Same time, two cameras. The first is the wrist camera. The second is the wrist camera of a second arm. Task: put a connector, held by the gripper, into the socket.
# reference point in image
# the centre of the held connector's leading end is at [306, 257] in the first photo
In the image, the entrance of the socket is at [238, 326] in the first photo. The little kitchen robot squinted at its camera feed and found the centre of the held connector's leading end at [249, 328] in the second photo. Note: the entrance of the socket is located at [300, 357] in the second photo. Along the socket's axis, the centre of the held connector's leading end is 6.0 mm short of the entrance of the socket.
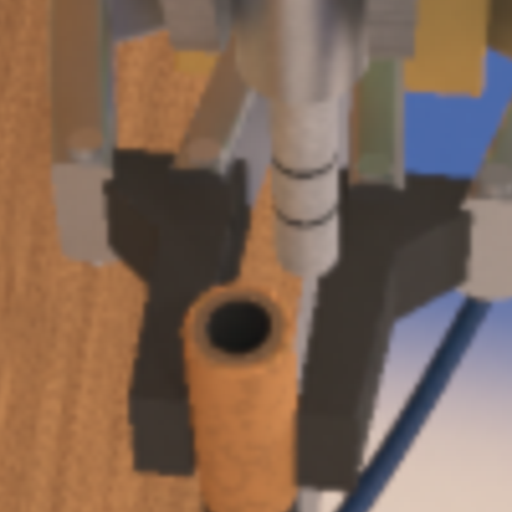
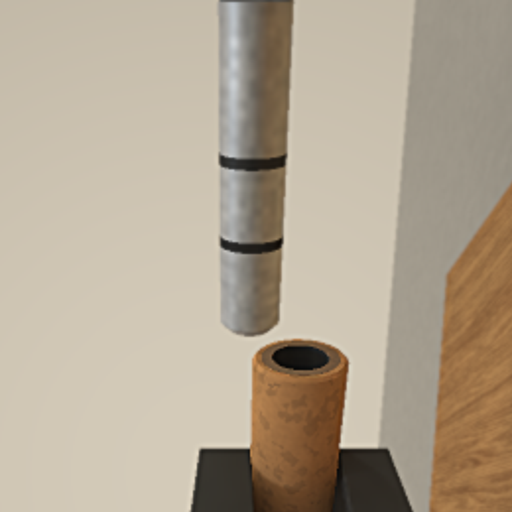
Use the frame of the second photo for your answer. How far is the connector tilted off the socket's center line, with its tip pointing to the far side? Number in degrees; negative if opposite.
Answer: 0
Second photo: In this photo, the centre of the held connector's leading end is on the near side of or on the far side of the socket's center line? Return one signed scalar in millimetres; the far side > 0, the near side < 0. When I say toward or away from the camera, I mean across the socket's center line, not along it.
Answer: -5.7
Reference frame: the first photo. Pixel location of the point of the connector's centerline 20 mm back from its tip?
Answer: [303, 128]
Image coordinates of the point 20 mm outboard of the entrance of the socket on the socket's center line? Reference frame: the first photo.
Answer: [229, 205]
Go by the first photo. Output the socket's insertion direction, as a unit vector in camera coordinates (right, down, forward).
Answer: [-0.01, 0.71, 0.70]
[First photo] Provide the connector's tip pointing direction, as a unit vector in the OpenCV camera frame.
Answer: [-0.01, 0.71, 0.70]
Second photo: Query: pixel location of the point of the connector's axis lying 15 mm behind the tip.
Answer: [252, 180]
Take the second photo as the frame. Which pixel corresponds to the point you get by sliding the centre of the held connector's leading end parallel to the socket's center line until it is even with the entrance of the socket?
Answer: [248, 377]
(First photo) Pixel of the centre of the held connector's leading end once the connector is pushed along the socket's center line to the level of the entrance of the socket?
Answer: [307, 292]
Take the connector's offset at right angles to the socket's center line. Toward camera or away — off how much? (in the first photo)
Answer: 3.8 mm away from the camera.
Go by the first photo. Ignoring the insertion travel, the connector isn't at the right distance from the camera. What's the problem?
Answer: It's too far from the camera.
